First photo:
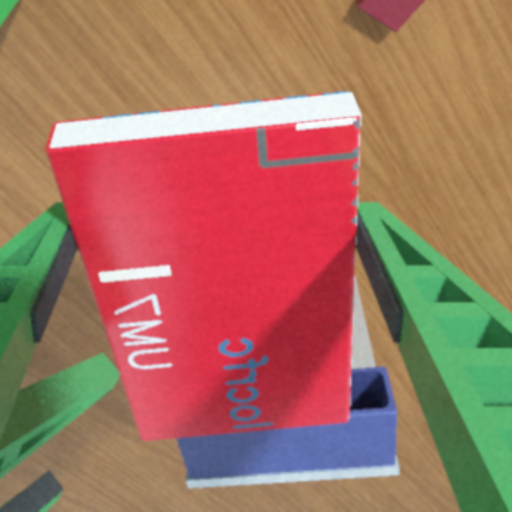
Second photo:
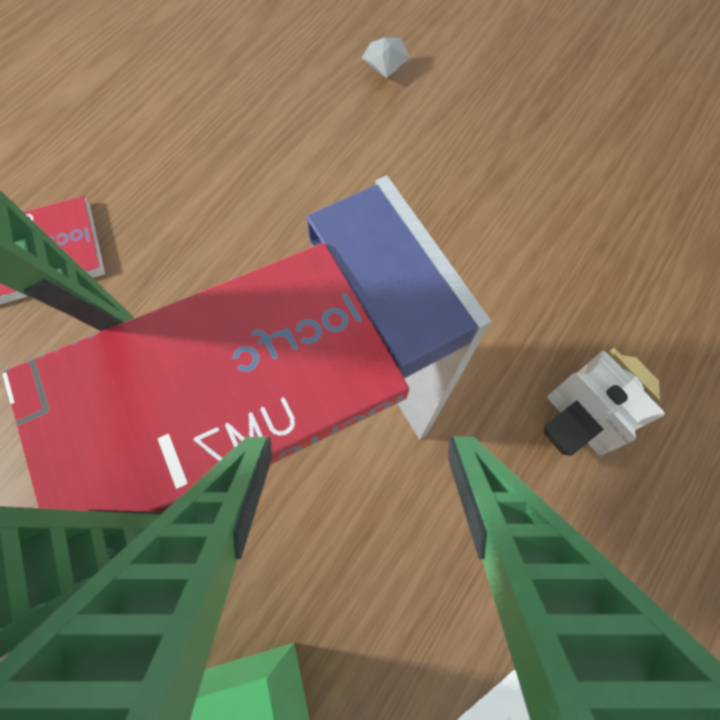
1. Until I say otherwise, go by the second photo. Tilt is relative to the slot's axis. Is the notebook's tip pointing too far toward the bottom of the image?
Yes
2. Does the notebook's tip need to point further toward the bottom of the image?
No
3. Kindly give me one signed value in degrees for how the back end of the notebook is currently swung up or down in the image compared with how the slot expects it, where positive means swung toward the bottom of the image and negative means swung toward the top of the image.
-2.8°
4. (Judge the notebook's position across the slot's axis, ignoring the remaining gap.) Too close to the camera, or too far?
Too close.
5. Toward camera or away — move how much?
9.3 mm away from the camera.
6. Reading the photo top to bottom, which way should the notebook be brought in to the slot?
Toward the top
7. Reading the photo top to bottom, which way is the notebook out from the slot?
Toward the bottom
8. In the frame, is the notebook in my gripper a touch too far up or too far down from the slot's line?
down
